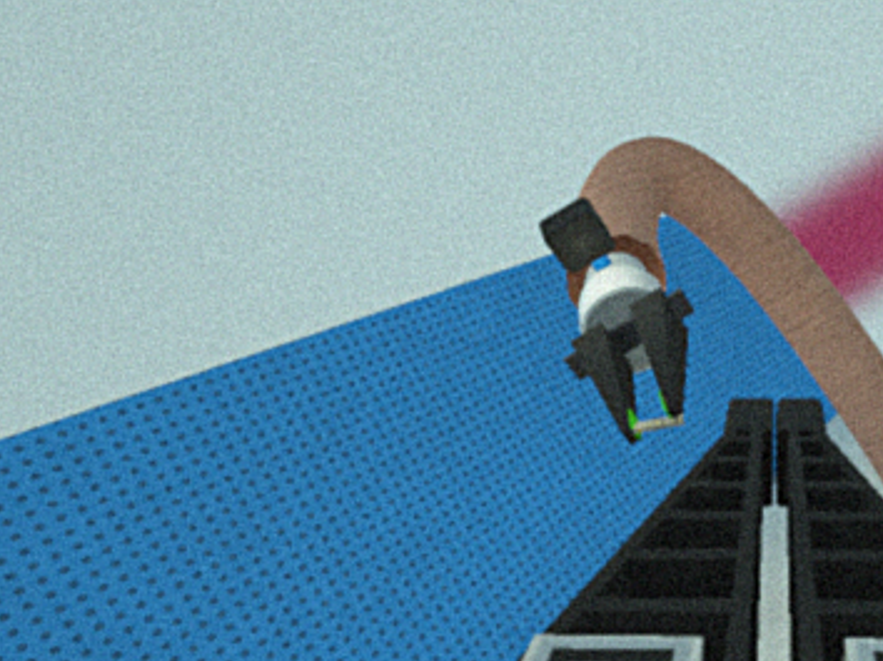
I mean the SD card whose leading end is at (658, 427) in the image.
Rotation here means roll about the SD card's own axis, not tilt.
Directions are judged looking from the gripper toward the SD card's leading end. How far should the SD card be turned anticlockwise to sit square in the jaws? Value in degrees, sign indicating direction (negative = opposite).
-22

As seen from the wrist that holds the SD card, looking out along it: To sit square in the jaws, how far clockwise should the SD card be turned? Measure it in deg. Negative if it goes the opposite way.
+22

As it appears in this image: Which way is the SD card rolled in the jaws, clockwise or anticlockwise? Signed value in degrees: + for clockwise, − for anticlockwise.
+22

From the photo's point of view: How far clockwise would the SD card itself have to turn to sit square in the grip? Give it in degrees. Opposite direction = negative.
-22
